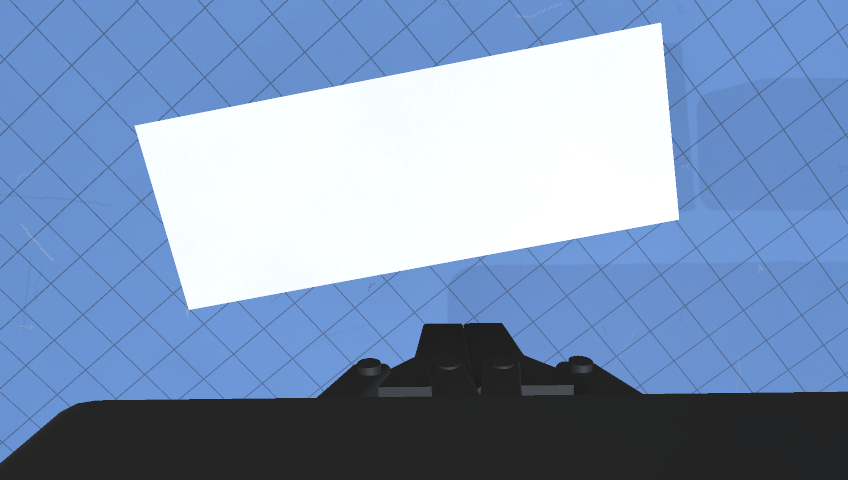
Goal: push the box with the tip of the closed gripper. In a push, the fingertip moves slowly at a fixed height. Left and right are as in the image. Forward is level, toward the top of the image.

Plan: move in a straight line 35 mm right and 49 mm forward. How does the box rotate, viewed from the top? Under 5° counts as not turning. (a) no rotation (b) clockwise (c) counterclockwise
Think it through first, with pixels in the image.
The push goes from [463, 357] to [622, 153].
In the image, it goes mostly up.
The center of mass is at [413, 167].
The push's line passes right of the center of mass.
Pushing up, right of the center of mass, turns it counterclockwise.
Answer: c
